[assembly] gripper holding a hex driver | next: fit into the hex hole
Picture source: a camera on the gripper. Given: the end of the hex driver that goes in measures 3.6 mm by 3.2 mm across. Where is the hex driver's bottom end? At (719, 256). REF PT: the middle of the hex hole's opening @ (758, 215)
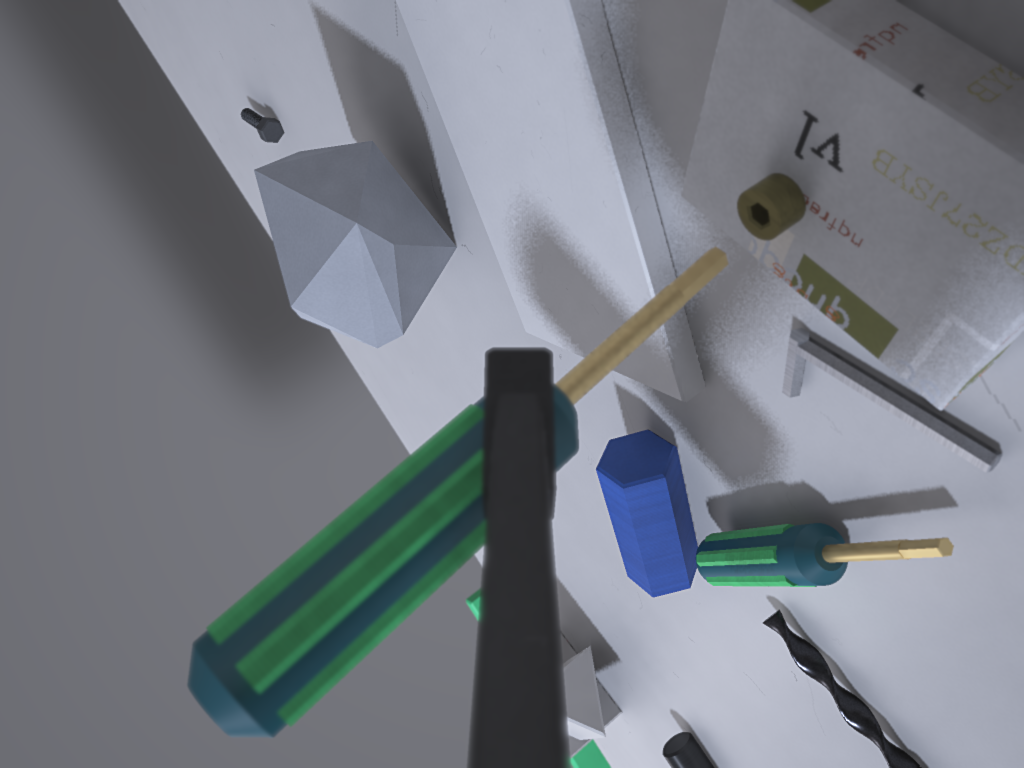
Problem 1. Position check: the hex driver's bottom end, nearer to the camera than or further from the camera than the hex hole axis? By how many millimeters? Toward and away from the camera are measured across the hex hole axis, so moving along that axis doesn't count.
Further, 1.7 mm

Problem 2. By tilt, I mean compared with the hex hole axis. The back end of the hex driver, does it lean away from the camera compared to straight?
No

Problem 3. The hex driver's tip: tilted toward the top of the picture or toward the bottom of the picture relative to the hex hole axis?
Up

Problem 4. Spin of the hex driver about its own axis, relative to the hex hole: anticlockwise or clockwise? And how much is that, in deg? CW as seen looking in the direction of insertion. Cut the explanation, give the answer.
Anticlockwise, 0.5°

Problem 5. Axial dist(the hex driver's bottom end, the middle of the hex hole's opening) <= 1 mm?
No

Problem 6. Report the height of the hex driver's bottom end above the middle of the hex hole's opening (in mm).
8.2 mm

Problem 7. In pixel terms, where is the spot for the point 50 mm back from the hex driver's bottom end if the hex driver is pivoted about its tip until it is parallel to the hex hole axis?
(436, 450)

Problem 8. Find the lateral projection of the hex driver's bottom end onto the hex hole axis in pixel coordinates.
(718, 242)

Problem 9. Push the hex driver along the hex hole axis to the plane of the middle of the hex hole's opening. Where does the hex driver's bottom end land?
(758, 229)
